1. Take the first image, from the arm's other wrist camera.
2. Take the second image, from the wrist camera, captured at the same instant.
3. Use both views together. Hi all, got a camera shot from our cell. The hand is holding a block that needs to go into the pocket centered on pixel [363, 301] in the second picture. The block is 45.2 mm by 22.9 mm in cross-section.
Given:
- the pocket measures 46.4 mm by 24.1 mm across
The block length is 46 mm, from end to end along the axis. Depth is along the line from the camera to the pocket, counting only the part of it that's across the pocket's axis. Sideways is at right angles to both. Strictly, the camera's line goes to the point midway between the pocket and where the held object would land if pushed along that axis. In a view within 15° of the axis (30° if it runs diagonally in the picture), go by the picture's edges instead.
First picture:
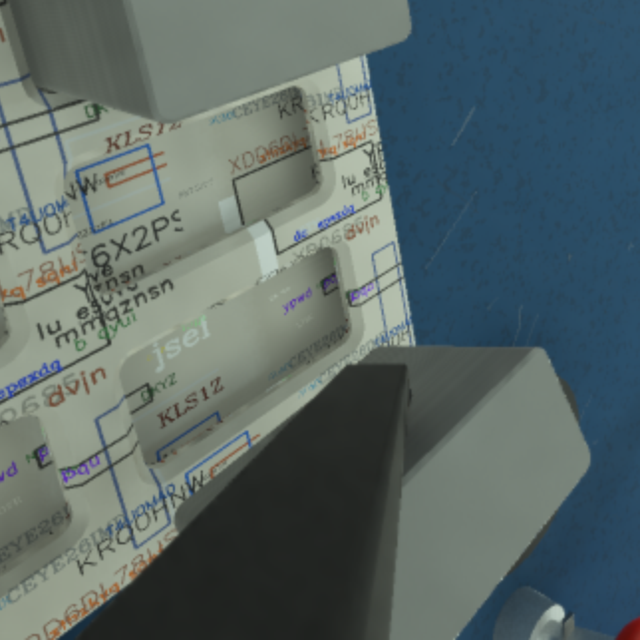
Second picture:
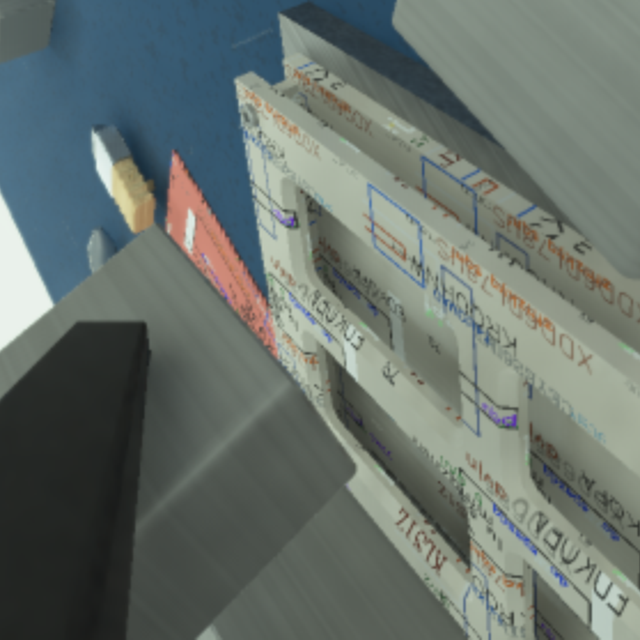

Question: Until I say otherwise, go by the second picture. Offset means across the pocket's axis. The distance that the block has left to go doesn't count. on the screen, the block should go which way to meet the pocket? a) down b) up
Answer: a
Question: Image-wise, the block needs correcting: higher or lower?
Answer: Lower
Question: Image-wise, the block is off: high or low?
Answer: High
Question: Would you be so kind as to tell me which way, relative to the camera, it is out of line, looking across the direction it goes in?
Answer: Toward the camera
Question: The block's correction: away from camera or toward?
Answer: Away from the camera.
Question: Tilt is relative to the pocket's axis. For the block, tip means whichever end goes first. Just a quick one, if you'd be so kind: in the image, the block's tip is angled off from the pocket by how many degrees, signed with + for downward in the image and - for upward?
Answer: -13°
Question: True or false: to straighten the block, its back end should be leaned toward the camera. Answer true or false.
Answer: true
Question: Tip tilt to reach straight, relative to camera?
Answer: 14° away from the camera.
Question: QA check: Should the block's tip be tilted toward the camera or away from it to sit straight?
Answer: The tip should be tilted 14° away from the camera.
